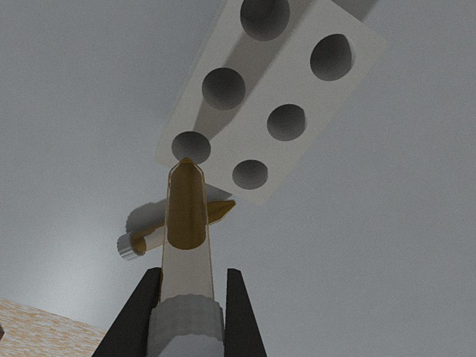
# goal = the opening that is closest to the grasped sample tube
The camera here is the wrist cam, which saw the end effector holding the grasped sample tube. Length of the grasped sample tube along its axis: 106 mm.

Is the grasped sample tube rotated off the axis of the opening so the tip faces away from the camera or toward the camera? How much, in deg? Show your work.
If it were straight, the grasped sample tube would be seen about 33° from end-on
It's seen about 32° from end-on
Its rear end leans 33 - 32 = 1° toward the camera, so its tip points away from the camera
Final answer: Away, 1°

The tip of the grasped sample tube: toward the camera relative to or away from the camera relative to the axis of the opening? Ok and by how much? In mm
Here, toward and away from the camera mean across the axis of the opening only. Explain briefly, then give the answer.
Tip at (186, 160), opening at (191, 148)
Gap along the axis ≈ 2.3 mm
Pushed straight in, it lands at (186, 158)
Its miss has a component of 10.2 px away from the camera
Scale that way ≈ 1.53 px/mm
Offset = 10.2 / 1.53 = 6.7 mm
Final answer: Away, 6.7 mm

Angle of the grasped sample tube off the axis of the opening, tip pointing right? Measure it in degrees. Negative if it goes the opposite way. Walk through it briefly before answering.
Tip at (186, 160)
50 mm back along its center line: (186, 222)
If it were straight, that would be at (175, 223)
The difference has a component of 10.7 px right
At about 2.36 px/mm, that's 10.7 / 2.36 = 4.5 mm
Its rear end leans asin(4.5 / 50) = 5° that way, so its tip points left
Final answer: -5
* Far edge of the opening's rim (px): (188, 164)
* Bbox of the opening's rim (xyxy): [171, 131, 211, 165]
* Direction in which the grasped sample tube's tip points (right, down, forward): [-0.13, -0.58, 0.81]
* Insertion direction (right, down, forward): [-0.04, -0.58, 0.81]
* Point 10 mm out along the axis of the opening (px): (189, 158)
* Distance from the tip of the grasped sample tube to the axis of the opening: 6.9 mm
